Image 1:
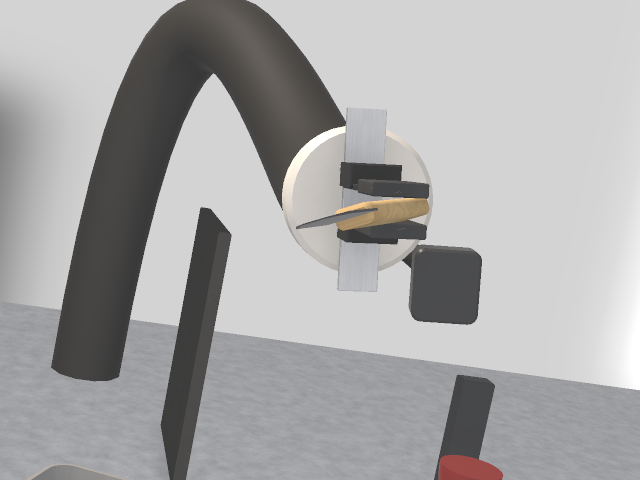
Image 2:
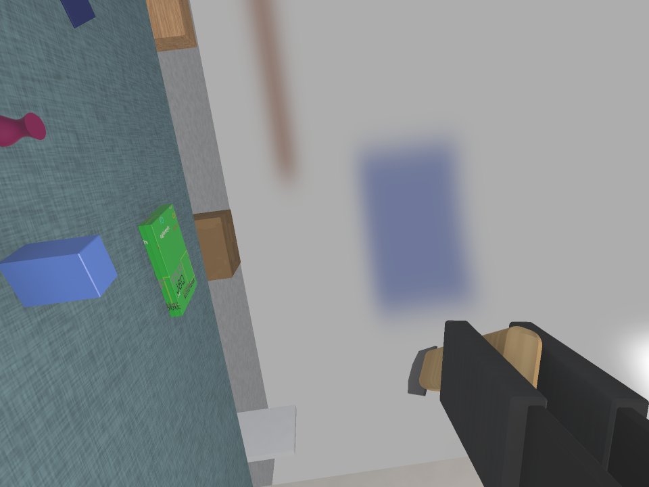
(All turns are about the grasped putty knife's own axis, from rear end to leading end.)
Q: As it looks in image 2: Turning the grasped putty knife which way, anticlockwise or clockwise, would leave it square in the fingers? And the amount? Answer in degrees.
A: 19 degrees anticlockwise

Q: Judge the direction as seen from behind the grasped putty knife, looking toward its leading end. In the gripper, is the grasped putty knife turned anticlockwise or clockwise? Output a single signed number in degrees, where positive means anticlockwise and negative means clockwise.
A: -19

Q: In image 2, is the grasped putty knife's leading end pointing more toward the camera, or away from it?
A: Away
